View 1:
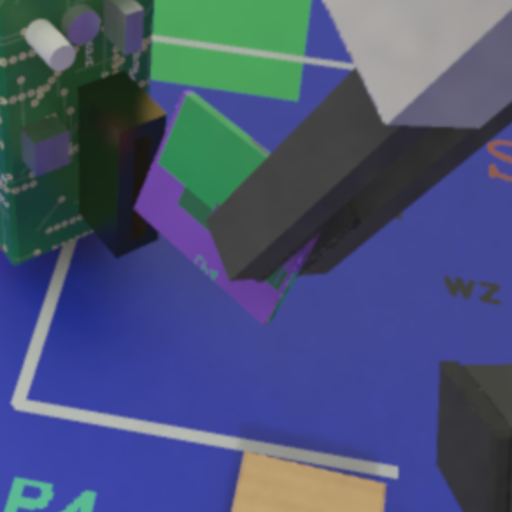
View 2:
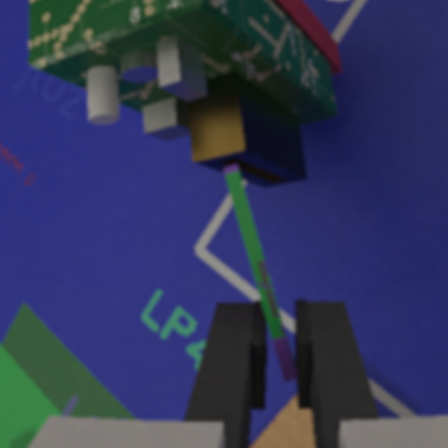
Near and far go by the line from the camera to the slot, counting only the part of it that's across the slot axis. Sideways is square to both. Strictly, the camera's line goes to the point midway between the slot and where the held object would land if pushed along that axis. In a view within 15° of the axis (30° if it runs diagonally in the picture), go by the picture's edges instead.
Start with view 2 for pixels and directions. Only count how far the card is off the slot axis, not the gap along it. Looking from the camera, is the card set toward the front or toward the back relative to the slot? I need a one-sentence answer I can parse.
It is set toward the front.
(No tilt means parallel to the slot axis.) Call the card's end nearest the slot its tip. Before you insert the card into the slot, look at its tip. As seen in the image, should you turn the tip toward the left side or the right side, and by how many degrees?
The right side, 9 degrees
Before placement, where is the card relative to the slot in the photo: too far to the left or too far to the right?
It's too far to the left.
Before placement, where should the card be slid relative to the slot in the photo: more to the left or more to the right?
It should be slid more to the right.
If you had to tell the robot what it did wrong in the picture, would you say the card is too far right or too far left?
I'd say it's too far left.
